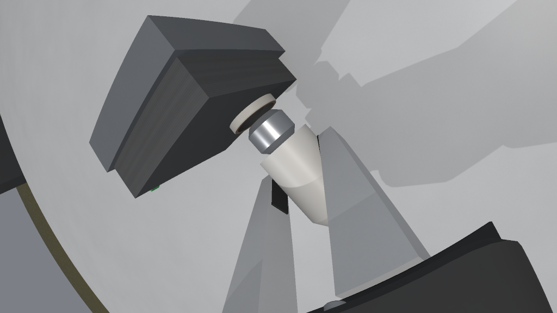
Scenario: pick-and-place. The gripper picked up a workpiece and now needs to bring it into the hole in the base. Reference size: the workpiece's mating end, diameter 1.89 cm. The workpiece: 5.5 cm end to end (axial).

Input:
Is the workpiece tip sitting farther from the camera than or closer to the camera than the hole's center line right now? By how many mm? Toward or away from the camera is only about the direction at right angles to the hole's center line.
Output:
Hard to tell from this view: somewhere between 7.0 mm closer and 3.0 mm farther. A closer look or another angle would help.
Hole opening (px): (255, 117)
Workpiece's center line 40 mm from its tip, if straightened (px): (320, 192)
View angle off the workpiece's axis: 83 deg
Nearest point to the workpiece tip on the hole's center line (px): (259, 121)
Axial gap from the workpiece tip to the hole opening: 2.1 mm
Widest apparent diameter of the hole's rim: 46 px
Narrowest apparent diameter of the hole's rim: 8 px
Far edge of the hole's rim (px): (258, 120)
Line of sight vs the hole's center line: 80 deg
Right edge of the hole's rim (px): (273, 103)
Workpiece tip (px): (260, 119)
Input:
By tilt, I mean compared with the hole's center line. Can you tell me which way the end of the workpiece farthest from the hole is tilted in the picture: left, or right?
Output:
Right
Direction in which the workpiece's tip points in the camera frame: [-0.66, -0.75, -0.01]
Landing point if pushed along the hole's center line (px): (257, 115)
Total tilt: 3 deg
